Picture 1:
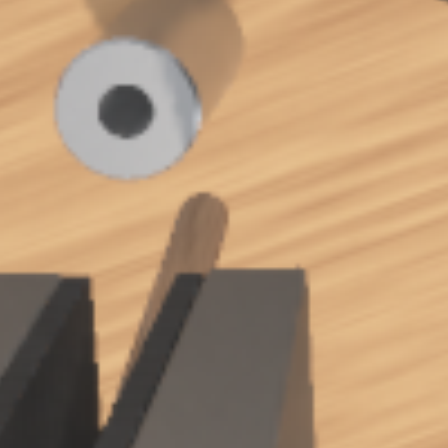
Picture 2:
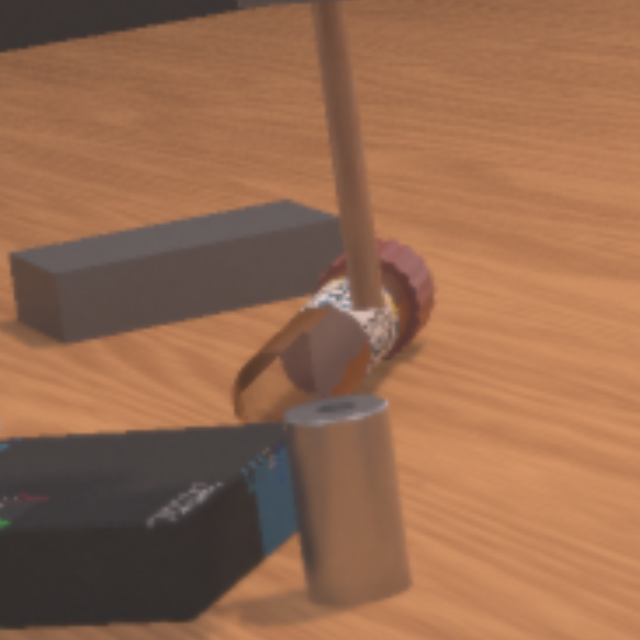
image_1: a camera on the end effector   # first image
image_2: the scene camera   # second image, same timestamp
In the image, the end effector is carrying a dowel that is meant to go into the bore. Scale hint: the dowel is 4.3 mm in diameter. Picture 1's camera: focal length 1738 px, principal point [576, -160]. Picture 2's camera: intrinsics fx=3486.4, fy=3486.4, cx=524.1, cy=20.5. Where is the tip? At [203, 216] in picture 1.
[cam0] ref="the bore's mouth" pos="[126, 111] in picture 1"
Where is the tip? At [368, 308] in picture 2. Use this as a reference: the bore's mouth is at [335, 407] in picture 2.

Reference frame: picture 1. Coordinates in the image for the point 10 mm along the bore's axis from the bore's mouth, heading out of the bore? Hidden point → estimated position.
[98, 144]

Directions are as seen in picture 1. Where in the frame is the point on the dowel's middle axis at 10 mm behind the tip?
[190, 260]

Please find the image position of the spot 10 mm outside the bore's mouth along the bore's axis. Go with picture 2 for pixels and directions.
[324, 331]

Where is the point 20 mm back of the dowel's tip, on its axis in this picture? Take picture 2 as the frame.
[348, 155]

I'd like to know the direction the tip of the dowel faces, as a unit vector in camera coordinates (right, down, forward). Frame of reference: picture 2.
[0.13, 0.99, 0.03]

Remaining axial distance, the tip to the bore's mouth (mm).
10.3 mm

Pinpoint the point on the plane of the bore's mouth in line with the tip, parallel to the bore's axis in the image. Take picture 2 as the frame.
[379, 386]

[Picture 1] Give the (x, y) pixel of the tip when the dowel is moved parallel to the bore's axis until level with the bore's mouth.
[224, 177]

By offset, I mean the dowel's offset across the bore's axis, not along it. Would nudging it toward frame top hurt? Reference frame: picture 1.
No

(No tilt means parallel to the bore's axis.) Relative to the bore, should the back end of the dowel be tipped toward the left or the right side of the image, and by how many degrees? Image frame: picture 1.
Toward the left side, 4.9 degrees
